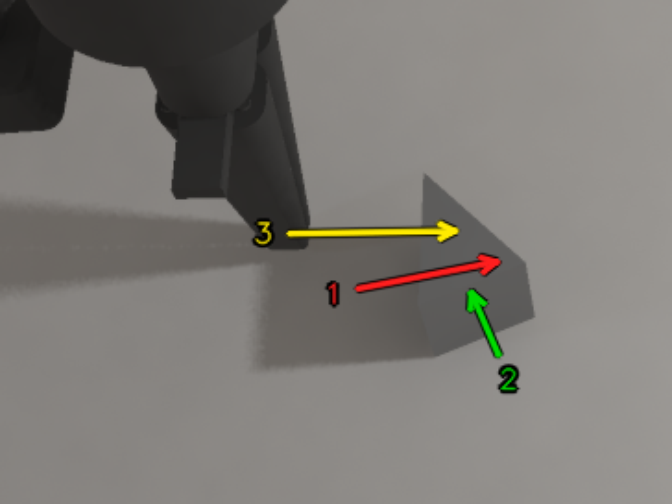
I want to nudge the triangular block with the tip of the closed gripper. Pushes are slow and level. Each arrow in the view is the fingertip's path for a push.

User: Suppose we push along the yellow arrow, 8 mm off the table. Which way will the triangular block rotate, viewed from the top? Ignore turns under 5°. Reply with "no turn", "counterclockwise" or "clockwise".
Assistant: clockwise
